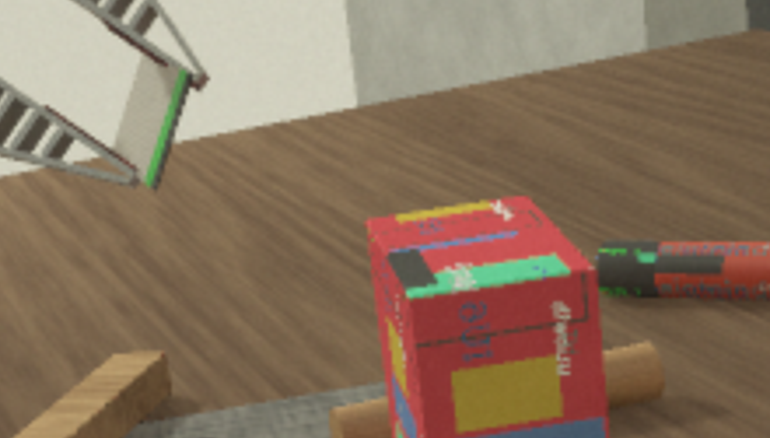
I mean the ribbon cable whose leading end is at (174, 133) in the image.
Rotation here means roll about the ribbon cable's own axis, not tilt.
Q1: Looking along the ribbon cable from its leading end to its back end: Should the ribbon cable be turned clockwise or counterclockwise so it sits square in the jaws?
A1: Clockwise
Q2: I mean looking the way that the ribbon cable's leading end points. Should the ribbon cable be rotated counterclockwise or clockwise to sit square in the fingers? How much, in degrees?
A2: 17.0 degrees counterclockwise
